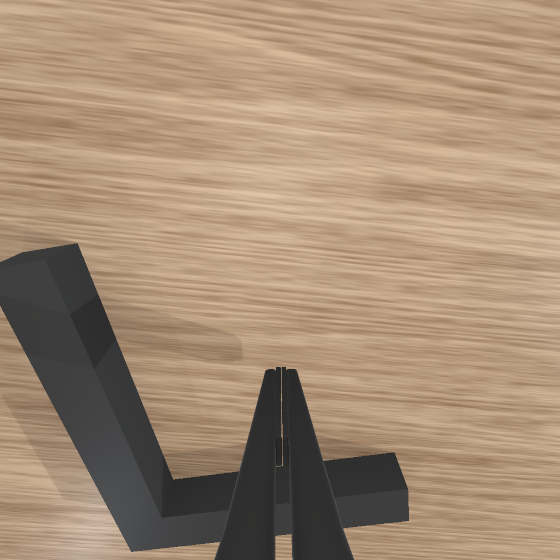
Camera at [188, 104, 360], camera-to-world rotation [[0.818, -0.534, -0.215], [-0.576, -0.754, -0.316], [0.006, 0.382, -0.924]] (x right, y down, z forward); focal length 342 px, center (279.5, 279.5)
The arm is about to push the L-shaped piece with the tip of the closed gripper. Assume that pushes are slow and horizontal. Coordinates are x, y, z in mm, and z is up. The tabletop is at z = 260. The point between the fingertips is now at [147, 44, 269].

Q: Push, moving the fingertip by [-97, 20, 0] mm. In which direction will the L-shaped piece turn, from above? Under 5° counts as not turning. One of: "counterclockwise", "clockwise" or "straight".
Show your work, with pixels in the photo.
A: The push goes from [281, 379] to [35, 466].
In the photo, it goes mostly left.
The center of mass is at [190, 455].
The push's line passes above the center of mass.
Pushing left, above the center of mass, turns it counterclockwise.
Answer: counterclockwise
